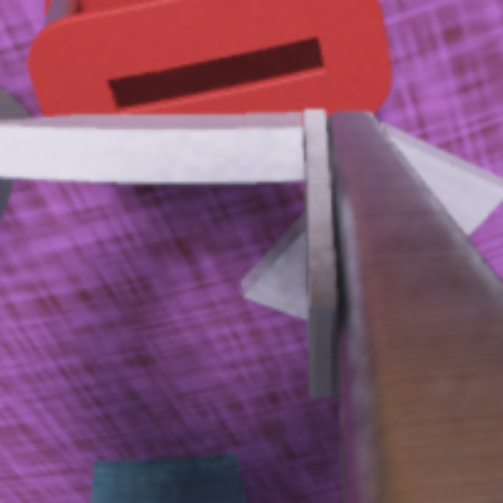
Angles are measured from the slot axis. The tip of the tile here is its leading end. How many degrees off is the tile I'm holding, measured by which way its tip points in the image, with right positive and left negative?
6°

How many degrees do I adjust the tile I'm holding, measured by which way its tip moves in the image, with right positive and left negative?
-6°

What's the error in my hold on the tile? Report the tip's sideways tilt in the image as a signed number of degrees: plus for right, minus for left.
6°

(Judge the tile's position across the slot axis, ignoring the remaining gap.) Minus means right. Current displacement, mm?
4.4 mm

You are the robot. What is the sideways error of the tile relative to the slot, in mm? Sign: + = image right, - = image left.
-4.4 mm

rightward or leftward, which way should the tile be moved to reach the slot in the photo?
rightward

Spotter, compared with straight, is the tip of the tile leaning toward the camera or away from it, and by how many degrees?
Away from the camera, 33°

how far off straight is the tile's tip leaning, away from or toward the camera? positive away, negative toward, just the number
+33°

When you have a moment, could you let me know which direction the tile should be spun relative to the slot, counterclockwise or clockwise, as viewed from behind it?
Counterclockwise

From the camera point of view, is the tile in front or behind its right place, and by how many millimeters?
Behind, 1.7 mm

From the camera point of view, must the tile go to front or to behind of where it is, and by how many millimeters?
To front, 1.7 mm
